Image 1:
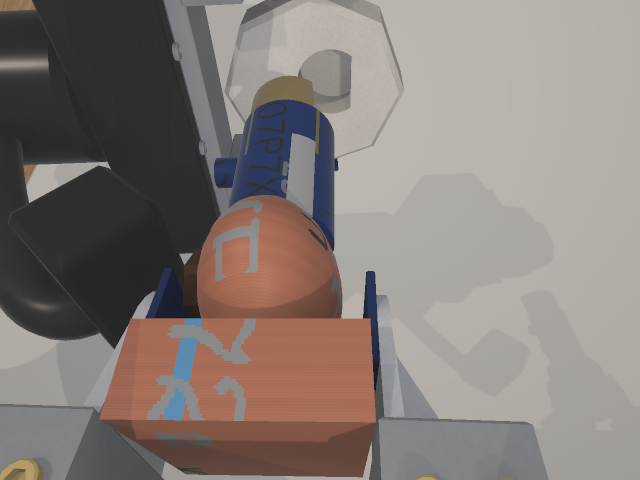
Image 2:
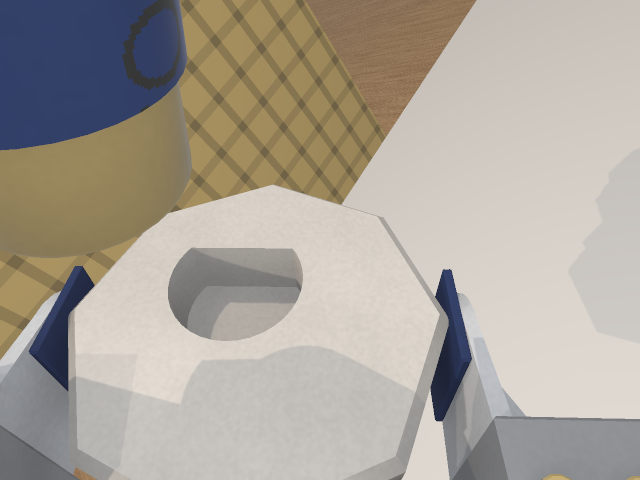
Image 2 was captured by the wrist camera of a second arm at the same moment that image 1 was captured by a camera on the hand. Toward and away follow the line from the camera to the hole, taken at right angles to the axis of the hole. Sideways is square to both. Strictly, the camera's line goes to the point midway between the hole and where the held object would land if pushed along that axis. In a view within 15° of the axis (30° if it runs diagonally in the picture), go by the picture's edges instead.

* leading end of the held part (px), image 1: [291, 109]
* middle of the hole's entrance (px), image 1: [330, 83]
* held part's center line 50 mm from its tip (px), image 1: [276, 267]
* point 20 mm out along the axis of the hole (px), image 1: [328, 115]
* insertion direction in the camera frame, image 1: [0.05, -0.72, 0.69]
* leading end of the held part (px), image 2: [82, 177]
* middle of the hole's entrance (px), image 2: [236, 279]
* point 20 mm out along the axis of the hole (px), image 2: [208, 190]
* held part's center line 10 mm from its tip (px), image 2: [41, 81]
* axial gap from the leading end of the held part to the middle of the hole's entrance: 31 mm
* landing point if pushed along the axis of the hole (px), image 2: [173, 329]
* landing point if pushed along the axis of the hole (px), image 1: [300, 58]

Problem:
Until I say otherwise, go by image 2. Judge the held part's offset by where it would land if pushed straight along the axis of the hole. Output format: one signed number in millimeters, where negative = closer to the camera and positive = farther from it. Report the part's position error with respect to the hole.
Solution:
-4

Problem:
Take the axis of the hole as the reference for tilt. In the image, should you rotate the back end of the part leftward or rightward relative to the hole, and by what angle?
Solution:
Leftward, 6°

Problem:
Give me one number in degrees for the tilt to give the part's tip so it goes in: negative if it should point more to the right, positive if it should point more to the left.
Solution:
-6°
